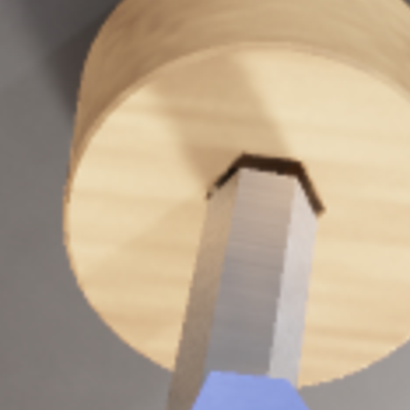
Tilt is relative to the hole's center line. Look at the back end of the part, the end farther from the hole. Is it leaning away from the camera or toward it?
Away
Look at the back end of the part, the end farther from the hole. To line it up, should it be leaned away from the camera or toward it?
Toward it
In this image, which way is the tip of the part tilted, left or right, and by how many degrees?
Right, 7 degrees
